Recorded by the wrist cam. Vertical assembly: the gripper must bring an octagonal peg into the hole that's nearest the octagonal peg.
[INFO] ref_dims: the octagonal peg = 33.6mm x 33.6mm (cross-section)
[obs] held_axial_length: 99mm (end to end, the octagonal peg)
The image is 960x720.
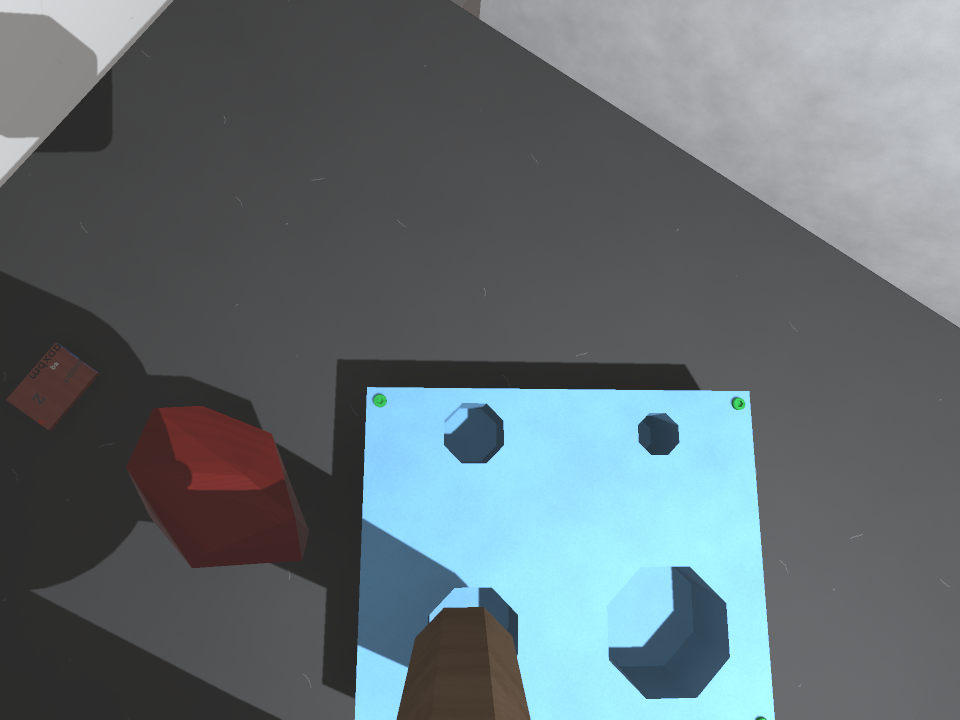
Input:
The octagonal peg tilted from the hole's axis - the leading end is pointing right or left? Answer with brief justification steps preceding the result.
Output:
Leading end at (463, 656)
30 mm back along its center line: (463, 701)
If it were straight, that would be at (467, 695)
The difference has a component of 4.8 px left
At about 3.46 px/mm, that's 4.8 / 3.46 = 1.4 mm
Its rear end leans asin(1.4 / 30) = 3° that way, so its leading end points right
Final answer: Right
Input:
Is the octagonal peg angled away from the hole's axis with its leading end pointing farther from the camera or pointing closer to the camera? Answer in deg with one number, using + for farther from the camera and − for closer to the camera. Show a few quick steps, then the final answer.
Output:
Leading end at (463, 656)
30 mm back along its center line: (463, 701)
If it were straight, that would be at (467, 695)
The difference has a component of 4.6 px farther from the camera
At about 3.71 px/mm, that's 4.6 / 3.71 = 1.2 mm
Its rear end leans asin(1.2 / 30) = 2° that way, so its leading end points closer to the camera
Final answer: -2
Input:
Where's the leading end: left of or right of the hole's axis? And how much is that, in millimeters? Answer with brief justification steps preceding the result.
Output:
Leading end at (463, 656), hole at (473, 635)
Gap along the axis ≈ 18.2 mm
Pushed straight in, it lands at (462, 638)
Its miss has a component of 11.4 px left
Scale that way ≈ 2.65 px/mm
Offset = 11.4 / 2.65 = 4.3 mm
Final answer: 4.3 mm left
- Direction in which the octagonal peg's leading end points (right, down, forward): [-0.03, 0.11, 0.99]
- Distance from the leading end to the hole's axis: 4.3 mm
